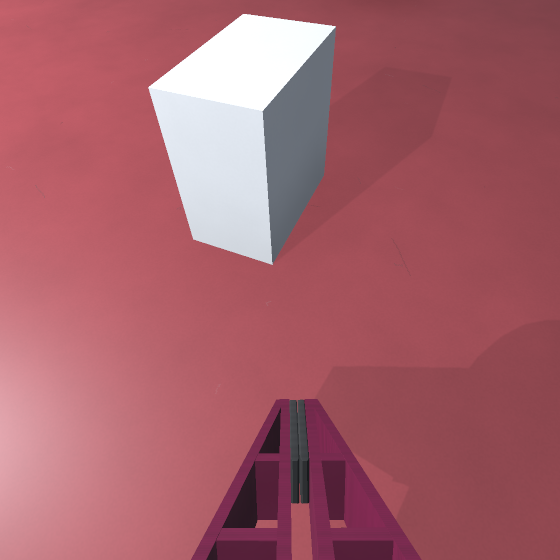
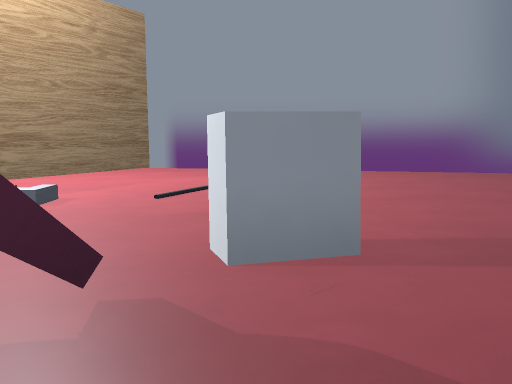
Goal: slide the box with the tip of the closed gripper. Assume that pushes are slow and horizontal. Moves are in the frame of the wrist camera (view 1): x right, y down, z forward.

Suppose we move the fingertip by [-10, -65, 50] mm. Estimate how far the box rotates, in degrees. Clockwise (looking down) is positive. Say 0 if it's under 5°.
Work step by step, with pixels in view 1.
The push goes from [297, 418] to [267, 222].
In view 1, it goes mostly up.
The center of mass is at [258, 142]. Projected to the push's height, it's at [261, 185].
The push's line passes through the center of mass.
Pushing up, through the center of mass, slides it with almost no turn.
Answer: 0
